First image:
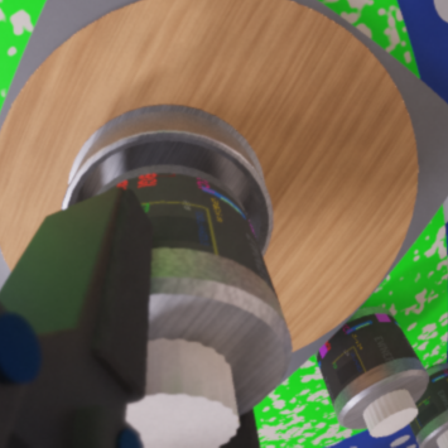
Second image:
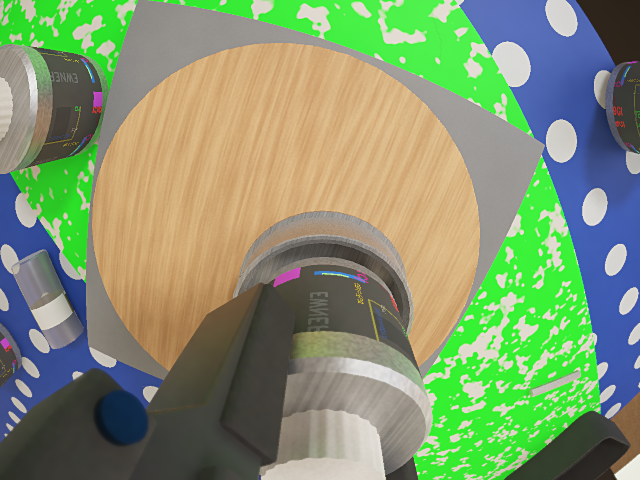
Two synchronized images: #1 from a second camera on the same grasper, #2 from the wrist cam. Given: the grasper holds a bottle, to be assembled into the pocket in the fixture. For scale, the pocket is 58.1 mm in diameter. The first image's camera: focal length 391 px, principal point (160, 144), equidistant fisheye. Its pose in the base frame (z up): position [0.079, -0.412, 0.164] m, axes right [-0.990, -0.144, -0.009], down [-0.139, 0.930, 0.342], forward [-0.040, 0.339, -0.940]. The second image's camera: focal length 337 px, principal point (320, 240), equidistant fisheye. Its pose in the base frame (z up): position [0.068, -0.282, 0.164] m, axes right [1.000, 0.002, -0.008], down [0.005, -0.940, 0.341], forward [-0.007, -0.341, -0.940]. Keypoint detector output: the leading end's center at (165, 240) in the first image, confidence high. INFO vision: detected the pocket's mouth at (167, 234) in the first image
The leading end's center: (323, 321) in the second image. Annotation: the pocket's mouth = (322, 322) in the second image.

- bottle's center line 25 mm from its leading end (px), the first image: (165, 295)
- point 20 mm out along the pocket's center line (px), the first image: (167, 276)
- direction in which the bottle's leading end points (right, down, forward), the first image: [0.01, -0.34, 0.94]
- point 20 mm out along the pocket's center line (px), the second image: (322, 359)
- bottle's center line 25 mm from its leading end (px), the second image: (323, 370)
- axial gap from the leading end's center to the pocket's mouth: 1.3 mm
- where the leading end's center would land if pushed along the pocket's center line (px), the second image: (323, 319)
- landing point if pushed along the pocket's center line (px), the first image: (165, 237)

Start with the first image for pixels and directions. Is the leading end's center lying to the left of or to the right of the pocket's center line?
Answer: left

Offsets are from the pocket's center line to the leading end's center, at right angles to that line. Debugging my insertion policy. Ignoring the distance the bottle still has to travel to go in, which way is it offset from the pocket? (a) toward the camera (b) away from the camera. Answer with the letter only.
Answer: b

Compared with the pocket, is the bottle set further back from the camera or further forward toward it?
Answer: Further back
